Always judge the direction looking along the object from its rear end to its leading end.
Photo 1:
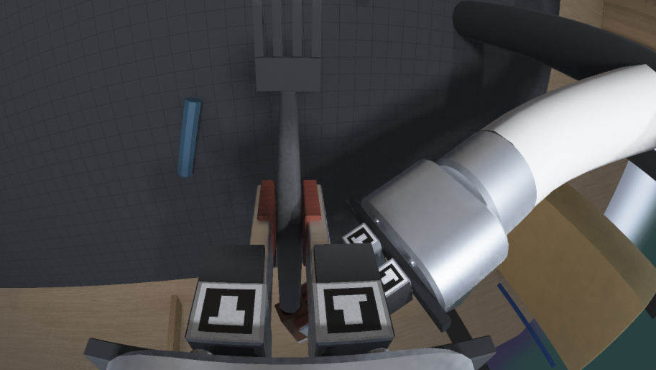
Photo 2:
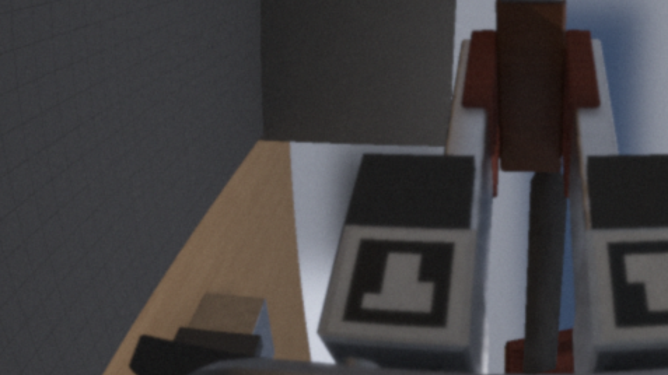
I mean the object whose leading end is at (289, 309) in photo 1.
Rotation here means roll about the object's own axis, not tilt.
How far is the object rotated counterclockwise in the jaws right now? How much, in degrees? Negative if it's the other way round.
-5
